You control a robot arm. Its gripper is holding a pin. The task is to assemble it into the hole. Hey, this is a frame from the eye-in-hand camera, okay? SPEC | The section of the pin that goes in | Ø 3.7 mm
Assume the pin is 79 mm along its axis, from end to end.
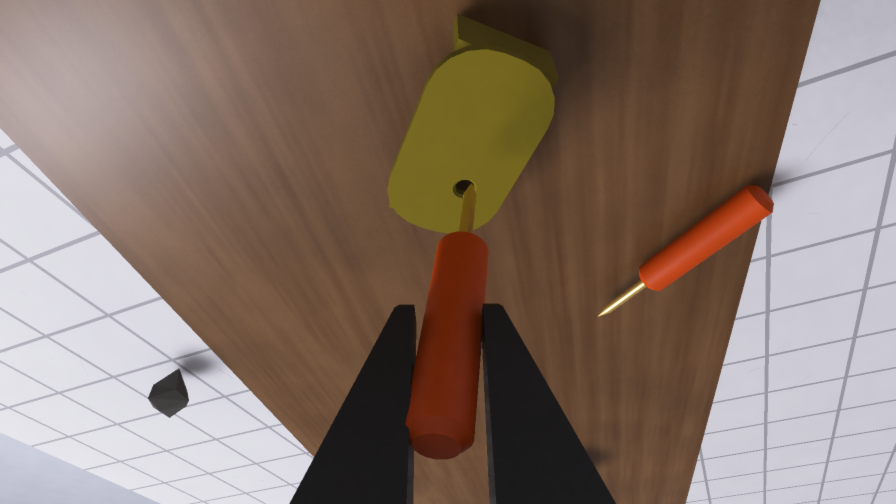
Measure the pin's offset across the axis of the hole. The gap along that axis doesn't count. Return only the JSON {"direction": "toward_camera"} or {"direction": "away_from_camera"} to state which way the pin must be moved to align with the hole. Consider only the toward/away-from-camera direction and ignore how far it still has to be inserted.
{"direction": "away_from_camera"}
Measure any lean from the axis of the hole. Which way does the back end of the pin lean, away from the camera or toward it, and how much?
Toward the camera, 5.0 degrees.
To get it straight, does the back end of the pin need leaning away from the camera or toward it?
Away from the camera
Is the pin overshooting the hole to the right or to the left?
right
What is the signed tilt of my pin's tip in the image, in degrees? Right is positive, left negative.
6.4°
